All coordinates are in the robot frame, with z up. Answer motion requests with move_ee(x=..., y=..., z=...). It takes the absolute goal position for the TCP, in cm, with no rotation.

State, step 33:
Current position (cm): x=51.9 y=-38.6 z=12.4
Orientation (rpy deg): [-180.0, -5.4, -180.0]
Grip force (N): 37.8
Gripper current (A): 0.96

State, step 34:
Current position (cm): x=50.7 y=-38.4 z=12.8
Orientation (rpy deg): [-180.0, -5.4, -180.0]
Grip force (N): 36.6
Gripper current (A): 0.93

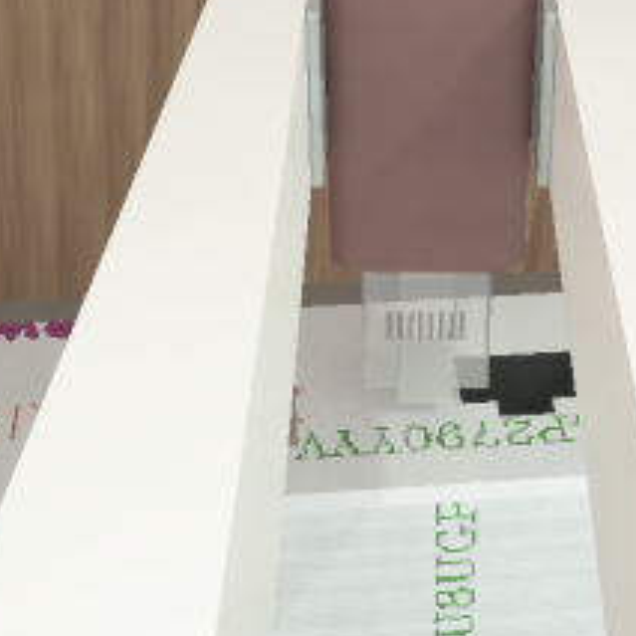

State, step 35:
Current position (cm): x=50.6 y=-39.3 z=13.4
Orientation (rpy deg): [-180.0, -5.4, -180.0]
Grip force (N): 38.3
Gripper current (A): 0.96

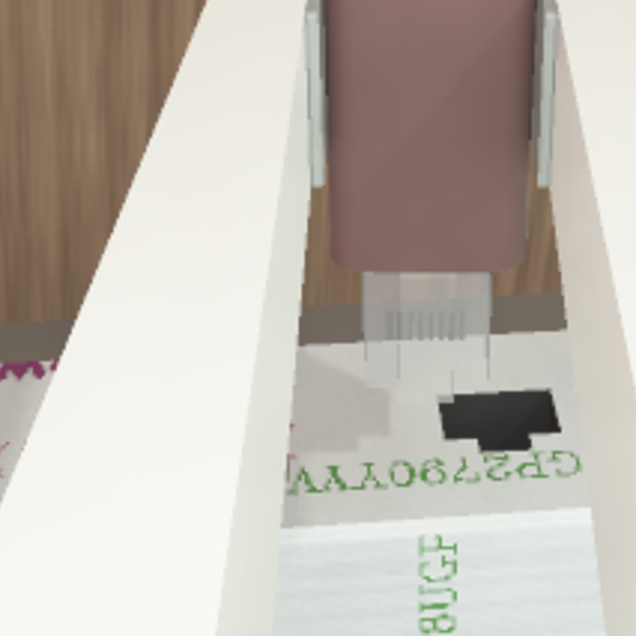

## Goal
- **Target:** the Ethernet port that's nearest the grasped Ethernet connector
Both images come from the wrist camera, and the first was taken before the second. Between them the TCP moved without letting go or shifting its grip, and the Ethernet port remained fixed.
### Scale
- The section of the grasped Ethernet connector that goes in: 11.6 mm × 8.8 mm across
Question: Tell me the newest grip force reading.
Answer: 38.3 N
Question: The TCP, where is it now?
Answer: x=50.6 y=-39.3 z=13.4
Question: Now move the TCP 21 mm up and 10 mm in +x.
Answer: move_ee(x=51.6, y=-39.3, z=15.5)
